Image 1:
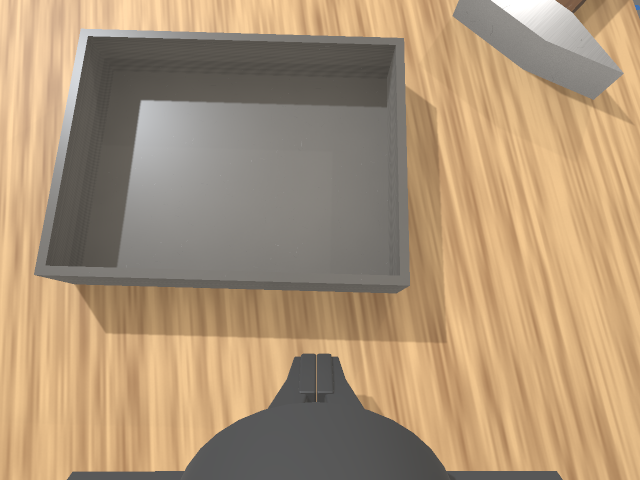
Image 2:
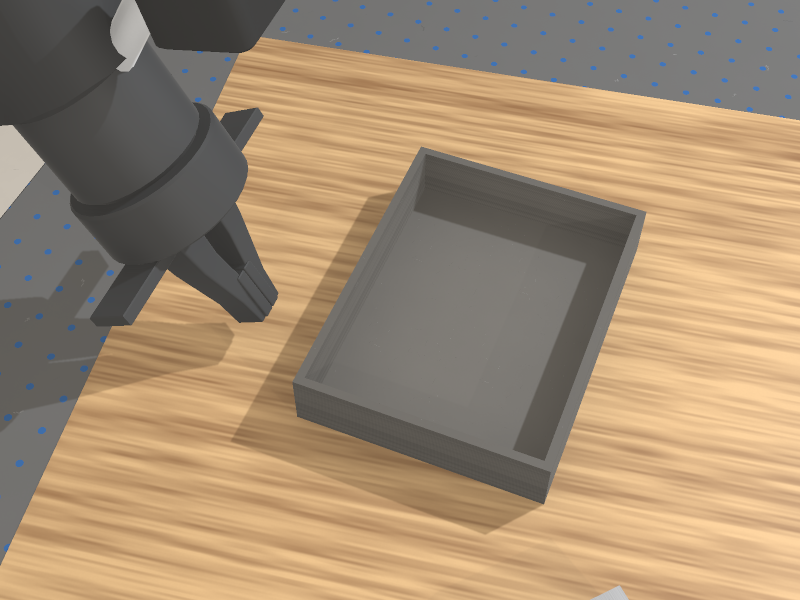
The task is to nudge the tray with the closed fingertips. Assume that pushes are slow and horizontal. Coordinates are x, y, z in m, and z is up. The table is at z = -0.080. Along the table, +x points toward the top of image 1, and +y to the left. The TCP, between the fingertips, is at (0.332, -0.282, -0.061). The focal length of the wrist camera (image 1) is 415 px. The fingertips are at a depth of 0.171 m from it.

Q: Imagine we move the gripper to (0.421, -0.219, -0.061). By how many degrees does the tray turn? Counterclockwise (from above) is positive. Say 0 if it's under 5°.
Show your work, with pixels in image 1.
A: The push goes from (316, 373) to (180, 171).
In image 1, it goes mostly up.
The center of mass is at (241, 166). Projected to the push's height, it's at (237, 157).
The push's line passes left of the center of mass.
Pushing up, left of the center of mass, turns it clockwise.
Answer: -20

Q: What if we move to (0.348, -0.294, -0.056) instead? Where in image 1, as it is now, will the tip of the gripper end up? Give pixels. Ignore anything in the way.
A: (345, 332)
